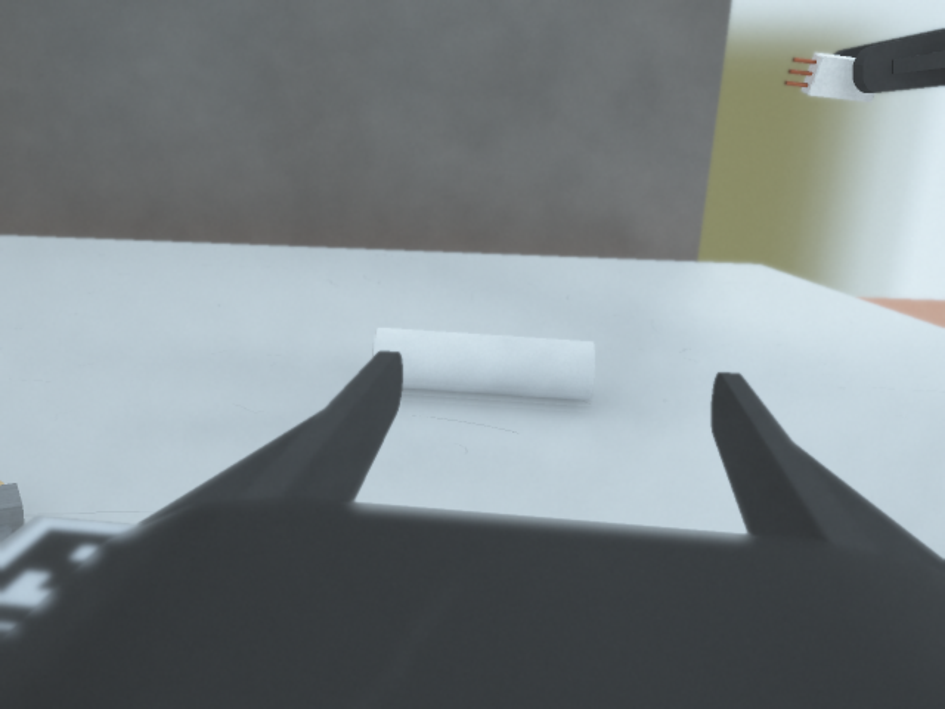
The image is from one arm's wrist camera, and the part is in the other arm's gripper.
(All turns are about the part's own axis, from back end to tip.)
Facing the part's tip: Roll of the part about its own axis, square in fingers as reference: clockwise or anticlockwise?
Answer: clockwise

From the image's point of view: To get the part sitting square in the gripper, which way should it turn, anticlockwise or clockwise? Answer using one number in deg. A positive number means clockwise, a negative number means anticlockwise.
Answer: -18

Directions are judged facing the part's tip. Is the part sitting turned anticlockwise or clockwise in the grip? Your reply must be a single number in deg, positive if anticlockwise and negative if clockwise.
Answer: -18

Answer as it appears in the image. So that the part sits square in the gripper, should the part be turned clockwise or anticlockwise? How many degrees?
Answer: 18 degrees anticlockwise
